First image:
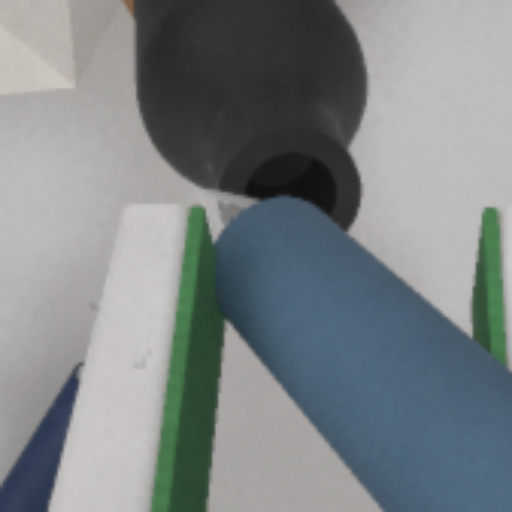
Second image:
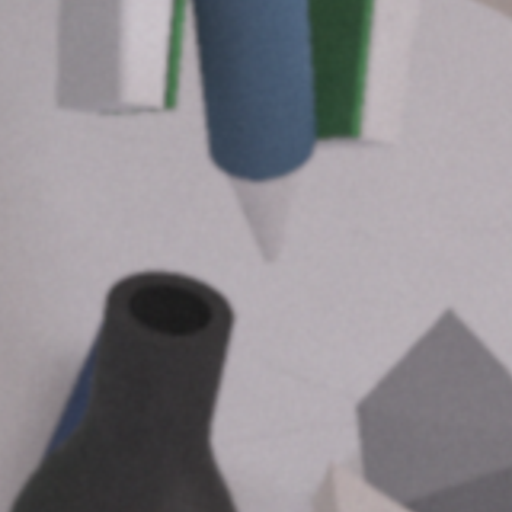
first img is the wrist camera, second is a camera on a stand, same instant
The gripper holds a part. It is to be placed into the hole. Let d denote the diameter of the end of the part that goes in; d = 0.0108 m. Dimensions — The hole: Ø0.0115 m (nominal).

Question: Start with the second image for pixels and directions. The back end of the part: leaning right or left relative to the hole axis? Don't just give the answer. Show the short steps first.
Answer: Tip at [272, 257]
30 mm back along its center line: [254, 67]
If it were straight, that would be at [317, 54]
The difference has a component of 58.7 px left
At about 8.23 px/mm, that's 58.7 / 8.23 = 7.1 mm
Its back end leans asin(7.1 / 30) = 14° that way, so its tip points right
Answer: left
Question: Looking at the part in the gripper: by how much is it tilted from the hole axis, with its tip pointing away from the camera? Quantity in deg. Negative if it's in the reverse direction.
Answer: 8
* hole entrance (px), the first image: [290, 196]
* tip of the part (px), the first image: [209, 198]
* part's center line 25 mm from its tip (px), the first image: [302, 292]
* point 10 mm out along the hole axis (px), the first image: [302, 231]
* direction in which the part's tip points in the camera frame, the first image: [-0.49, -0.27, 0.83]
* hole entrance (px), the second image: [170, 309]
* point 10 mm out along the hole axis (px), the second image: [181, 248]
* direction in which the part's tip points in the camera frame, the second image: [0.10, 0.64, 0.76]
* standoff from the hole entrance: 11.7 mm
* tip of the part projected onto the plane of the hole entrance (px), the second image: [256, 328]
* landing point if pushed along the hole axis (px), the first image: [202, 159]
